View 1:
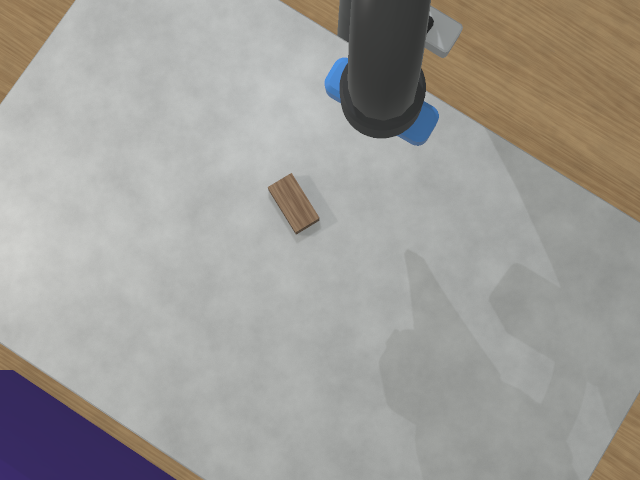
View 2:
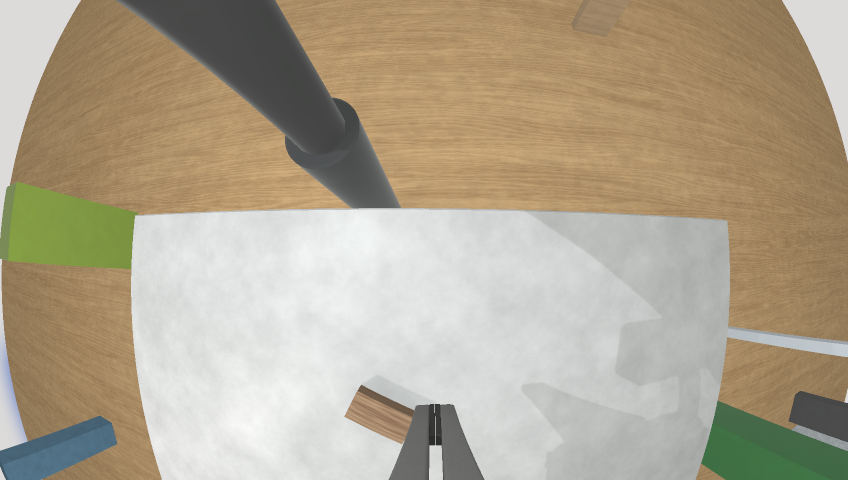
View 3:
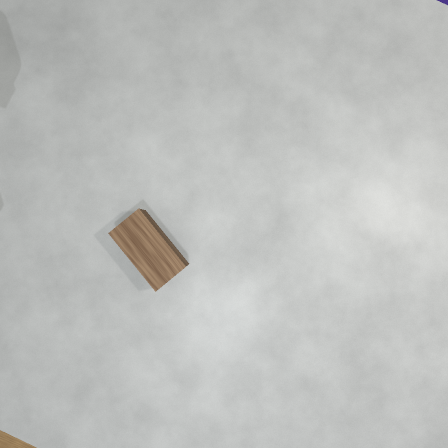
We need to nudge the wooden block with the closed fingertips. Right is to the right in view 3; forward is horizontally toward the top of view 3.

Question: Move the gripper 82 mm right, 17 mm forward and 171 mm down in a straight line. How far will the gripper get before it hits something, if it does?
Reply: All the way
